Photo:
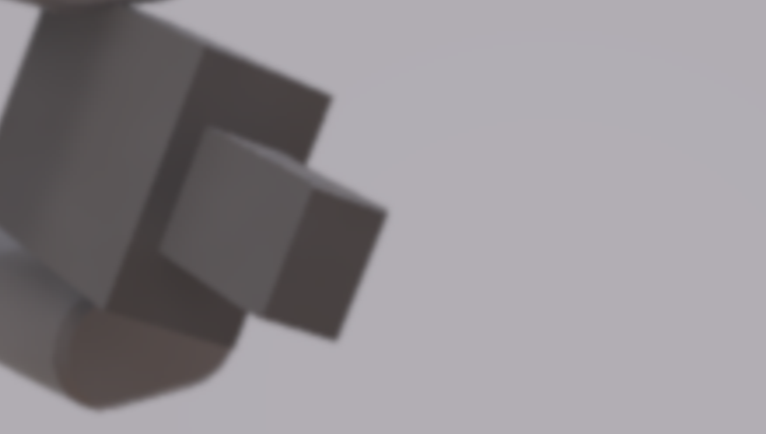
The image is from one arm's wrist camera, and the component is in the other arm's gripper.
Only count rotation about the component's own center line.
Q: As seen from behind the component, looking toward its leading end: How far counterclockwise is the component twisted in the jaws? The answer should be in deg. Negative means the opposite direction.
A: 27

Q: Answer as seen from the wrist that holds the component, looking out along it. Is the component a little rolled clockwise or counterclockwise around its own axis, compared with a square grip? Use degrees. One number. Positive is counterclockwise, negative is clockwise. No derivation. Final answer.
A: 27

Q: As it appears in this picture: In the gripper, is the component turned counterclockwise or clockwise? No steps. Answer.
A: Clockwise
